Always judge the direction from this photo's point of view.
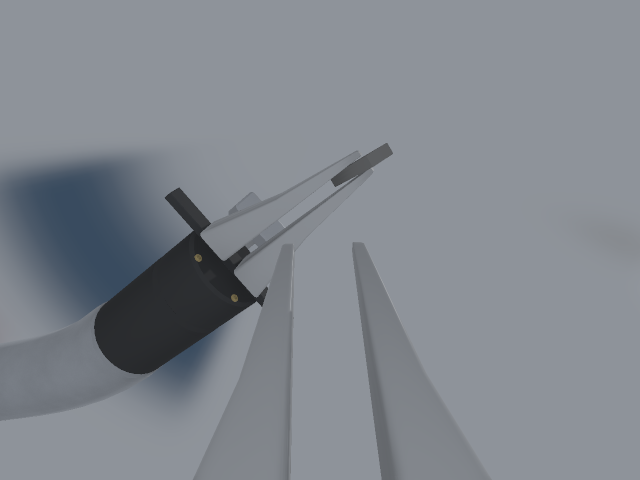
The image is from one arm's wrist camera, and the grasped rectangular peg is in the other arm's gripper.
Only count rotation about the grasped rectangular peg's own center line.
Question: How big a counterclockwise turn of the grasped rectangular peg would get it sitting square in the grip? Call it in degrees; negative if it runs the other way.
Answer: 9
